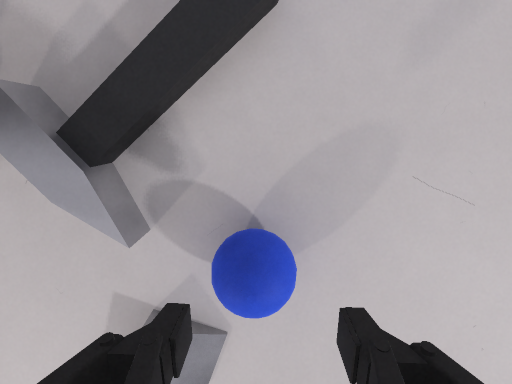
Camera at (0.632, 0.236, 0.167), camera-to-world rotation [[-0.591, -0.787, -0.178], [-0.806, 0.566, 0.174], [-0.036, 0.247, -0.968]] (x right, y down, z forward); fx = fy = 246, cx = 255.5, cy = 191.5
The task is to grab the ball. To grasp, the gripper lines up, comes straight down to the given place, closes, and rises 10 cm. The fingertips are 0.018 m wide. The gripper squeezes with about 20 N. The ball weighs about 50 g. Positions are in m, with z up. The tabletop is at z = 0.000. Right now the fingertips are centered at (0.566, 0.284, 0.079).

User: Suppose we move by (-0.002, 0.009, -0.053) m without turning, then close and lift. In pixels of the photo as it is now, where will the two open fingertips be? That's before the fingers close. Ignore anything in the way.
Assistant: (206, 269) and (304, 271)

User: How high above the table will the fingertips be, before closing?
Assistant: 0.026 m

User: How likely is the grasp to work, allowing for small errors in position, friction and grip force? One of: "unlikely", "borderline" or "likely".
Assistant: likely
